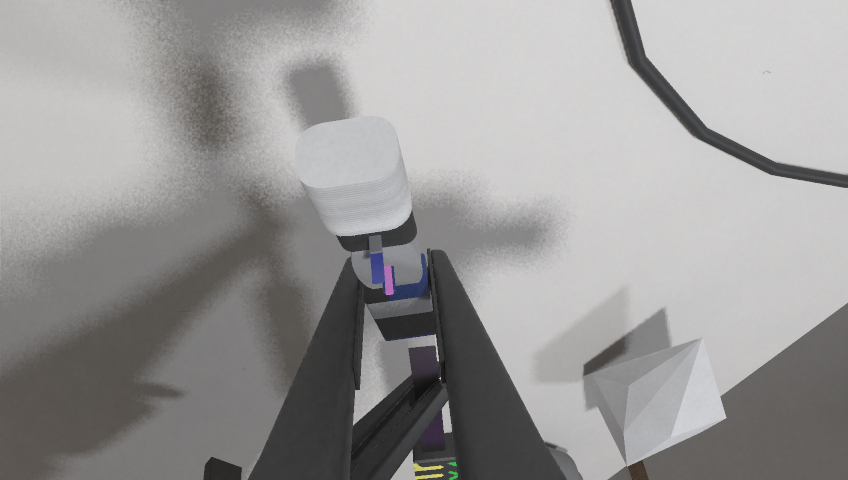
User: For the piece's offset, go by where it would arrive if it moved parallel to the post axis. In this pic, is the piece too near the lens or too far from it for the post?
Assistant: Too near

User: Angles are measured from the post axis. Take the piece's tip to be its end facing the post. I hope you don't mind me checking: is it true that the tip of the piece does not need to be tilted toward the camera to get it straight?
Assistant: No

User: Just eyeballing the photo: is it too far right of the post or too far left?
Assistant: It's too far left.

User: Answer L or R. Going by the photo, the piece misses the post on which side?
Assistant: L

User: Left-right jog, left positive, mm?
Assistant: -1.9 mm

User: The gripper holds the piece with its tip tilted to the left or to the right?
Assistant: The tip is tilted to the right.
